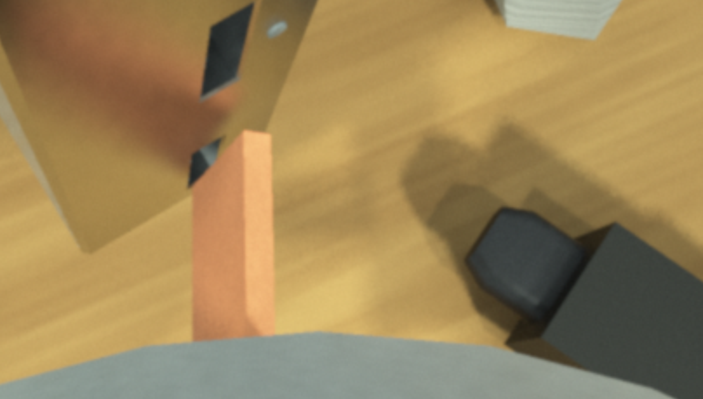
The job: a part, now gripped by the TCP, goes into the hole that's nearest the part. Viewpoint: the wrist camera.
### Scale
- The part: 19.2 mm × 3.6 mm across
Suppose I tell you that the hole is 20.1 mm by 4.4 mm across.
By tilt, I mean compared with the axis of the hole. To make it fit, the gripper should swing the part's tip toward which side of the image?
Left
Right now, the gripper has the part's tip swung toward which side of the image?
Right
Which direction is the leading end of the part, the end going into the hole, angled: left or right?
right
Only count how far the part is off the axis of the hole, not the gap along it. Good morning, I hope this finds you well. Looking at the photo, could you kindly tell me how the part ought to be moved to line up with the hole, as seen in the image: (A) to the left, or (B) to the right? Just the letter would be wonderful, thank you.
A
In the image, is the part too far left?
No
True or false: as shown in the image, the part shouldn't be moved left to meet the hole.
False
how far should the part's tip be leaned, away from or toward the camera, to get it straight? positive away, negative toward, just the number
-17°
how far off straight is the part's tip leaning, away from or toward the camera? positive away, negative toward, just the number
+17°
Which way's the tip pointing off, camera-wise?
Away from the camera.
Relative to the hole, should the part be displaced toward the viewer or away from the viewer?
Away from the viewer
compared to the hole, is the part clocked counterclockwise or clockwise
clockwise
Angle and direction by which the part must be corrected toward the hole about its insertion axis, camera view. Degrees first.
19° counterclockwise
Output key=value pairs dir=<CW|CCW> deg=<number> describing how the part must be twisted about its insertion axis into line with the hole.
dir=CCW deg=19
